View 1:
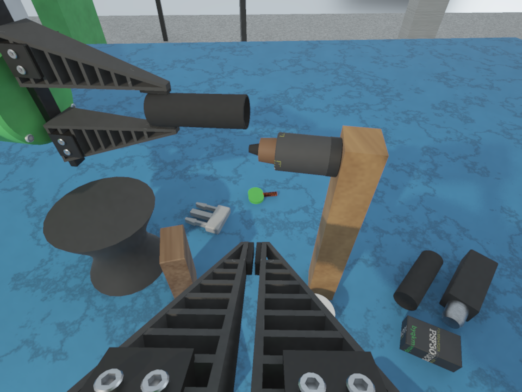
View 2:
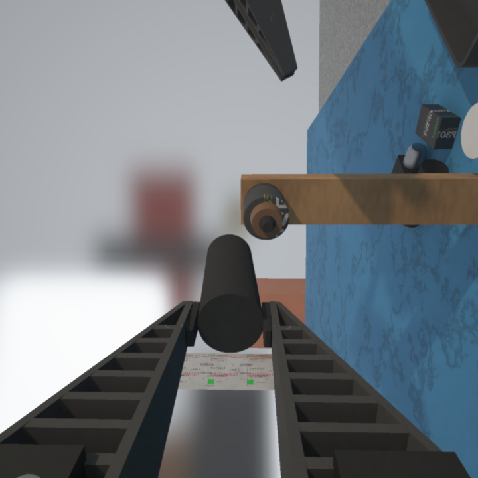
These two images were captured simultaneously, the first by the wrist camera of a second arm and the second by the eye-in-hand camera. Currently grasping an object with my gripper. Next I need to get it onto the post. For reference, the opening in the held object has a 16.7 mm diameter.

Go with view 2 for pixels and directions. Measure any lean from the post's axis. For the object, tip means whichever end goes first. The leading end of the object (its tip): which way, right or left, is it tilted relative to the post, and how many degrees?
Left, 3.4°
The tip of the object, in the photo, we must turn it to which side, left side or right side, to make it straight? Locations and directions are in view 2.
right
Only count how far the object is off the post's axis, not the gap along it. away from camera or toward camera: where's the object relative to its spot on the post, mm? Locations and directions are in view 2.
away from camera, 11.8 mm
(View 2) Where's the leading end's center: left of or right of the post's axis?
left
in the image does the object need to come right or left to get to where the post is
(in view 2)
right
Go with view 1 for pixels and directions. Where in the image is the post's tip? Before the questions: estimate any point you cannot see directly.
[249, 148]
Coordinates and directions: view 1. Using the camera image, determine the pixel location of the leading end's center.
[247, 112]
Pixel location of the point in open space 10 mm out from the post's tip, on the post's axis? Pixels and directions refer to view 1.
[232, 146]
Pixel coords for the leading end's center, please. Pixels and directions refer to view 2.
[229, 255]
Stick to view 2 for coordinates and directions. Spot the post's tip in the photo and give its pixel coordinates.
[267, 227]
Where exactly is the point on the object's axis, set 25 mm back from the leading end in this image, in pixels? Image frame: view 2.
[229, 278]
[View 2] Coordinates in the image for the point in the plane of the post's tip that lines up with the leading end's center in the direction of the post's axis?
[229, 252]
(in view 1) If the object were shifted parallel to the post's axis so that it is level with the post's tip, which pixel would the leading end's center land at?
[252, 112]
